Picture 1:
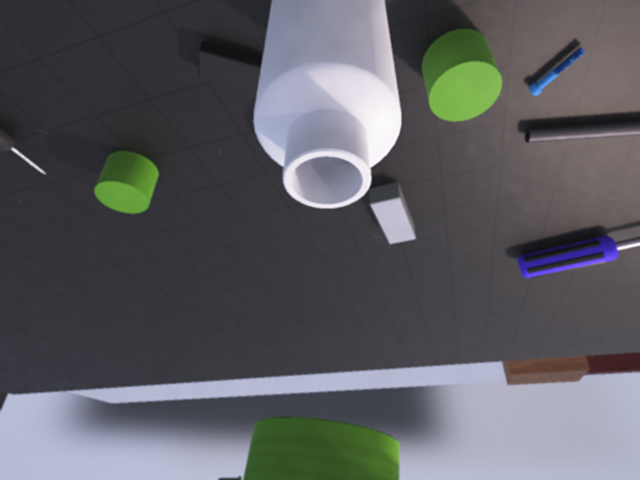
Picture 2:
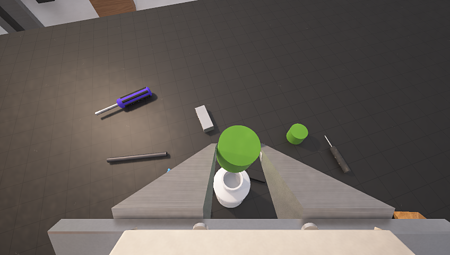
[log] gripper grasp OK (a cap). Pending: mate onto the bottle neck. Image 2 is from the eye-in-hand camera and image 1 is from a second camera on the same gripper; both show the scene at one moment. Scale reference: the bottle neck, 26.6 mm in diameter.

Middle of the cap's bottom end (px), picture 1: [325, 435]
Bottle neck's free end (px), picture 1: [326, 182]
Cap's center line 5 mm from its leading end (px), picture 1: [323, 461]
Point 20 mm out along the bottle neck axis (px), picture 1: [326, 237]
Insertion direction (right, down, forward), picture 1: [0.01, -0.84, 0.54]
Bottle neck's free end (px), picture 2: [232, 178]
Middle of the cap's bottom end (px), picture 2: [234, 154]
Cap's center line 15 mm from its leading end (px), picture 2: [237, 149]
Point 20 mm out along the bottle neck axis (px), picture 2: [232, 174]
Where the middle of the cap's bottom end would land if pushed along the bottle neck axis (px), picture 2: [232, 173]
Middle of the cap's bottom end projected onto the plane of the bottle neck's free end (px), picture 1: [327, 194]
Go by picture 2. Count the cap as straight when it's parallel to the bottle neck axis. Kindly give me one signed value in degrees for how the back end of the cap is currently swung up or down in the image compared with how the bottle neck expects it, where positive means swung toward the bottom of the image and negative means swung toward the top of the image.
+3°
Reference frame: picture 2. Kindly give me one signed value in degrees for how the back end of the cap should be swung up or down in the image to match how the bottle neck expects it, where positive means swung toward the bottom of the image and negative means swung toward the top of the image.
-3°
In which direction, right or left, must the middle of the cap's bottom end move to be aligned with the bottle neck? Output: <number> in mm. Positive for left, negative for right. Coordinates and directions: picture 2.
-0.3
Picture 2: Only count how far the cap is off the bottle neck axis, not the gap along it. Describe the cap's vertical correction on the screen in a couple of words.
Move it down
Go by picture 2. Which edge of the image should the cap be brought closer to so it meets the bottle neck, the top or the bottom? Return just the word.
bottom
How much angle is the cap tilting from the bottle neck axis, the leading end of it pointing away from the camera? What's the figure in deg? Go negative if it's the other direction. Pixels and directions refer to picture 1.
3
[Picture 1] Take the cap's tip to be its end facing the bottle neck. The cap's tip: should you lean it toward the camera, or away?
toward
